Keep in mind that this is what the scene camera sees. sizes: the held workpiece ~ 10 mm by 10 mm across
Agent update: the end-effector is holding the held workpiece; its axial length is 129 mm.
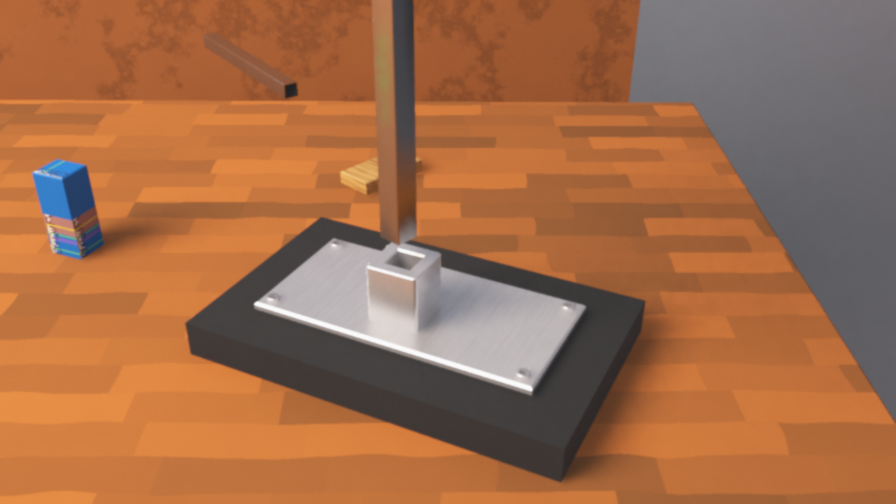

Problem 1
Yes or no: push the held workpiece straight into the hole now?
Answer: No. Turn the held workpiece 16.9° counterclockwise, as seen from its rear end. Move the held workpiece 1.7 mm right. Then guide it straight in.
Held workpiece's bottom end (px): (398, 236)
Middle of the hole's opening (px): (403, 259)
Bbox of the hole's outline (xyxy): [384, 249, 423, 269]
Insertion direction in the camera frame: [-0.01, 0.86, 0.52]
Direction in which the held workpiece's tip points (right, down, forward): [-0.01, 0.86, 0.52]
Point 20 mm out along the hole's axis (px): (402, 212)
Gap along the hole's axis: 10.4 mm
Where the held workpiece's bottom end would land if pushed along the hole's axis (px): (399, 260)
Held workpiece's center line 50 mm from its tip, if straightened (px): (395, 109)
